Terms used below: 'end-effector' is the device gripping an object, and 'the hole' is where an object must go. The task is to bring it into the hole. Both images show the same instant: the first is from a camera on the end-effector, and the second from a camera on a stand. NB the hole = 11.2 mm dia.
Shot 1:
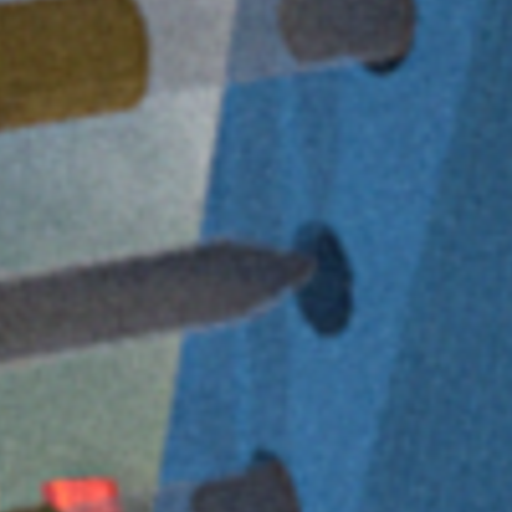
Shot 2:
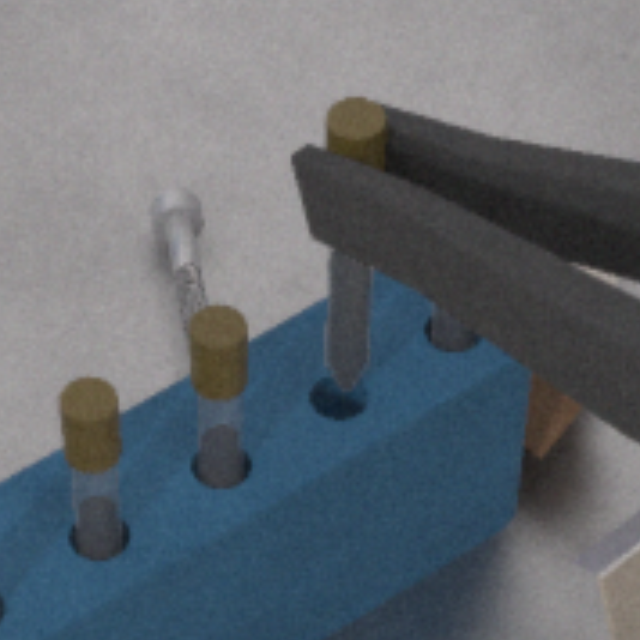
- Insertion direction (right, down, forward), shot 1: [0.94, -0.18, 0.29]
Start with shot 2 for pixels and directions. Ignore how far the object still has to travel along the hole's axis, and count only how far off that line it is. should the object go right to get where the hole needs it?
no
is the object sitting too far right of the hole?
yes
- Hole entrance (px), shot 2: [339, 397]
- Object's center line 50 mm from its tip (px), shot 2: [353, 193]
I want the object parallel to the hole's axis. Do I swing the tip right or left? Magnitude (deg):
0°
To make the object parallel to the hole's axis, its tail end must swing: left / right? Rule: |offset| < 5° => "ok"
ok
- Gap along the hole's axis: 1.1 mm
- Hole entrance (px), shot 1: [320, 278]
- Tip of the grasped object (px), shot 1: [311, 264]
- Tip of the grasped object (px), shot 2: [346, 388]
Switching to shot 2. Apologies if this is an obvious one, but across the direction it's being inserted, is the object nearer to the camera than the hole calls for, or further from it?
further
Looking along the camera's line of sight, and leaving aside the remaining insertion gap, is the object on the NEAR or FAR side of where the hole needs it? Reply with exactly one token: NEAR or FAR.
FAR
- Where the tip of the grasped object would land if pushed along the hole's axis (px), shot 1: [322, 262]
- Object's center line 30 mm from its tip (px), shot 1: [11, 320]
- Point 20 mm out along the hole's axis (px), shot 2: [341, 323]
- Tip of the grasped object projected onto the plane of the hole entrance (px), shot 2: [346, 392]
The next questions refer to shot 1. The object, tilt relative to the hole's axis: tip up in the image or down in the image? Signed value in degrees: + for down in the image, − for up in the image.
0
